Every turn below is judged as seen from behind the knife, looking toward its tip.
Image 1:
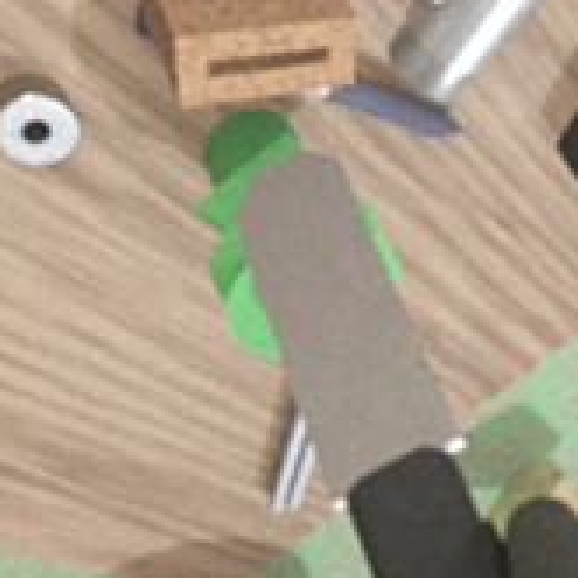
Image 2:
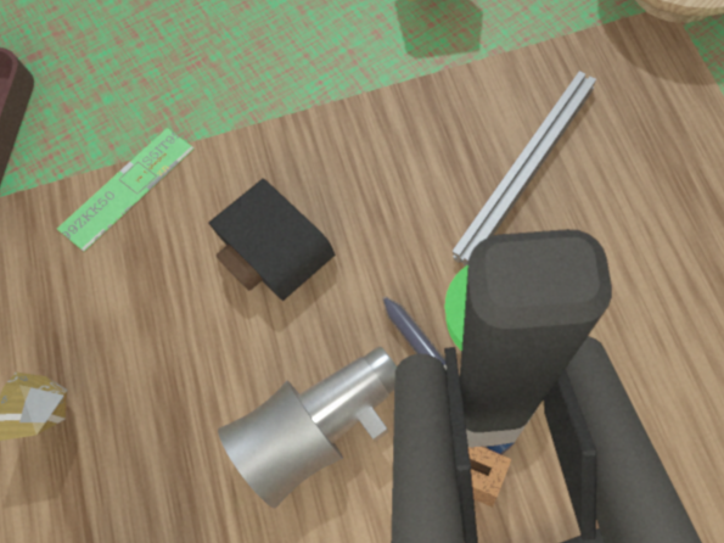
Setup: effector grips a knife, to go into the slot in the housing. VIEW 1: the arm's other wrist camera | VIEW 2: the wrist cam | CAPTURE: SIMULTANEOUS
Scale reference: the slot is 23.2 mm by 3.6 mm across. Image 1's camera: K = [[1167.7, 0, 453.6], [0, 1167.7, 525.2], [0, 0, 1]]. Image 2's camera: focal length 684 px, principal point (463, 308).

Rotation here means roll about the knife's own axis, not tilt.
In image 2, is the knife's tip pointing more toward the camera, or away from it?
Away
